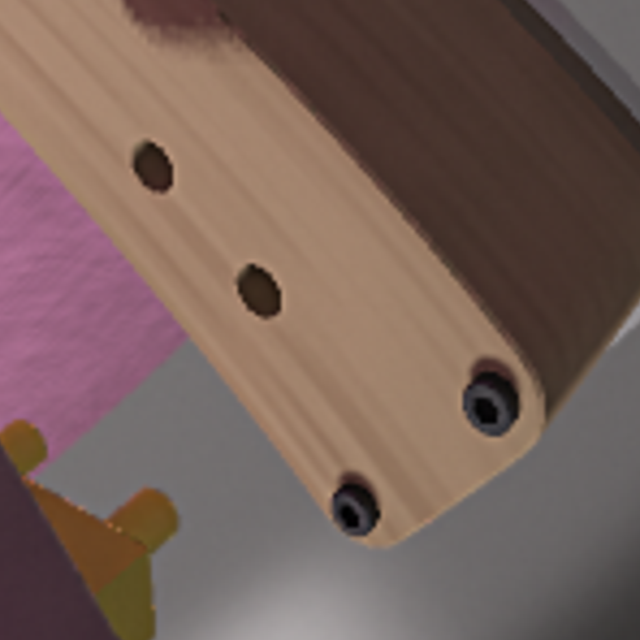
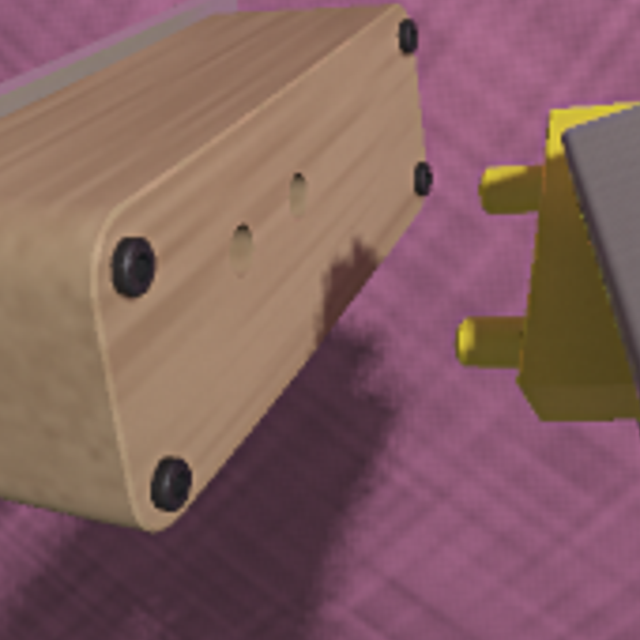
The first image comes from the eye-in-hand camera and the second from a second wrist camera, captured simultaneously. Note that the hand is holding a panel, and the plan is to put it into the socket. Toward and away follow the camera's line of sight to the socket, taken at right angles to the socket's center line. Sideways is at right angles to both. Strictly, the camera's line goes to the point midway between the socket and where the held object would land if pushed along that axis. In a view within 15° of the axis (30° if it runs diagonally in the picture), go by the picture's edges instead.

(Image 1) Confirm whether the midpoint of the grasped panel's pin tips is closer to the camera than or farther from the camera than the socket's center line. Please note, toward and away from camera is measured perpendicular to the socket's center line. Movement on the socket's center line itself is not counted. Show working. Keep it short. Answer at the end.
Image 1: leading end at [95, 471], socket at [205, 228]
Image 2: leading end at [472, 264], socket at [271, 222]
Let g be the gap along the axis, d the offset away from image 1's camera, and s the offset downward in image 1
s ≈ 11.5 mm
In image 1 it looks 18.9 mm out along the axis: 0.77 g + 0.64 d - 0.04 s = 18.9
In image 2 it looks 3.9 mm across the axis (down is positive): -0.96 d + 0.26 s = 3.9
Solving: g = 25.9 mm, d = -0.9 mm
Answer: Closer
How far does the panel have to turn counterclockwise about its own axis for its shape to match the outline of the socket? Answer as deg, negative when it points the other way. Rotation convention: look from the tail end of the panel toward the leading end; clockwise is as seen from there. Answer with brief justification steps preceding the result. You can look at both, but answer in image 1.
Across its leading end, its midline runs from [16, 428] to [183, 518]
Matched to the socket, that would run from [22, 379] to [168, 565]
So it's rolled about 39° counterclockwise
Answer: -39
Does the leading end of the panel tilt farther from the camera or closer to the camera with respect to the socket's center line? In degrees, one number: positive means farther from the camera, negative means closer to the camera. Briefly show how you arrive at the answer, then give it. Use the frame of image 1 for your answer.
If it were straight, the panel would be seen about 60° from end-on
It's seen about 62° from end-on
Its tail end leans 62 - 60 = 2° farther from the camera, so its leading end points closer to the camera
Answer: -2
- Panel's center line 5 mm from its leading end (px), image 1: [54, 504]
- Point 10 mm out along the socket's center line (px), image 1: [139, 278]
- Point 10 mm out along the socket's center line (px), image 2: [356, 224]
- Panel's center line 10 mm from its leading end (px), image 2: [575, 261]
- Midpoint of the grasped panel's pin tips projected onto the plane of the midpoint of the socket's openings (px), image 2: [227, 257]
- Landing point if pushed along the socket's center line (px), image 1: [277, 322]
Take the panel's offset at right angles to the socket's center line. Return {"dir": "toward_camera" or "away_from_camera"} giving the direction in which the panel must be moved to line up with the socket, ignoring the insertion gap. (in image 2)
{"dir": "away_from_camera"}
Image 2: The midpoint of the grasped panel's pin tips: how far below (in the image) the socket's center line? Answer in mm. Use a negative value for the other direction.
4.0
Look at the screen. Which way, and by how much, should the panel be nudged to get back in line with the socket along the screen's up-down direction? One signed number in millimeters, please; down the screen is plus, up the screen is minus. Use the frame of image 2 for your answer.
-4.0 mm
